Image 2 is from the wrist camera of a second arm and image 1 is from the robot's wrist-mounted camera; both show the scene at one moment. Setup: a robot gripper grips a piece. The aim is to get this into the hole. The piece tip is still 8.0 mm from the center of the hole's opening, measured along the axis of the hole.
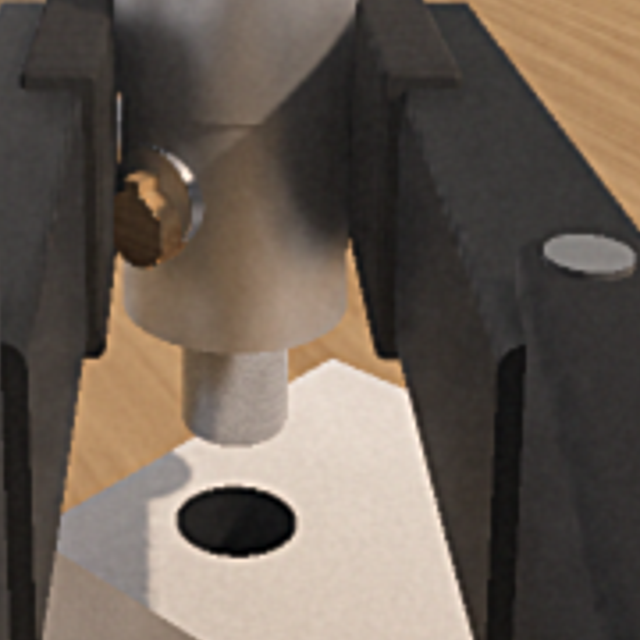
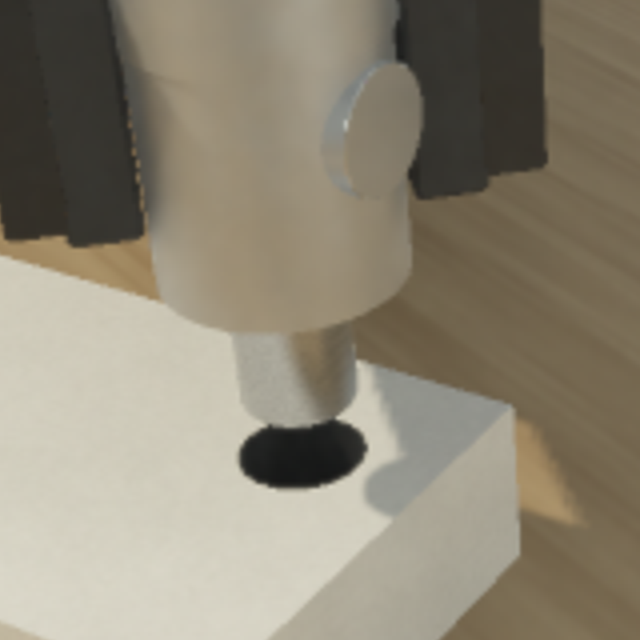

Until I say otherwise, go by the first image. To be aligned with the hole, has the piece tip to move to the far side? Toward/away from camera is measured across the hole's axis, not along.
no
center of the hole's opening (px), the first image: (236, 520)
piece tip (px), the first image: (234, 419)
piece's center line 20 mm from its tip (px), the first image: (234, 217)
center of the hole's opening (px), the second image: (302, 452)
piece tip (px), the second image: (299, 395)
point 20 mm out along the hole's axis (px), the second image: (277, 246)
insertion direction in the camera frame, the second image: [0.05, 0.82, 0.56]
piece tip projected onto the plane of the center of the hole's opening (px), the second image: (309, 476)
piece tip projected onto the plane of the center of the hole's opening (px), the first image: (234, 497)
